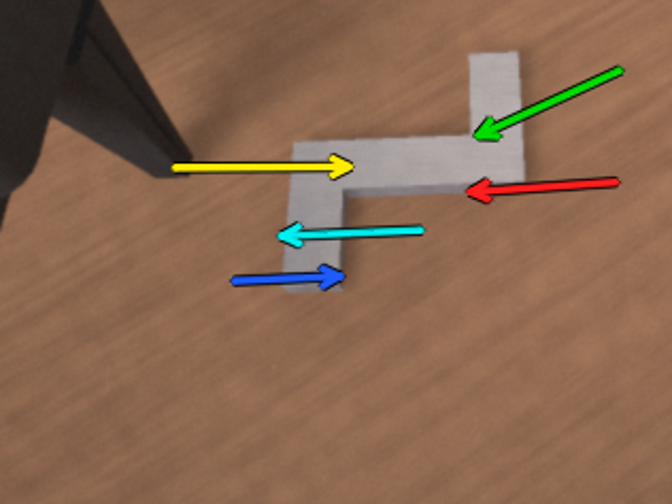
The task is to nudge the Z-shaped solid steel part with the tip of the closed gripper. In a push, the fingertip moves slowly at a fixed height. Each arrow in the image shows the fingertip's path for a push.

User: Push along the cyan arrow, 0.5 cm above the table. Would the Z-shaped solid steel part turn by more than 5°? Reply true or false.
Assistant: true
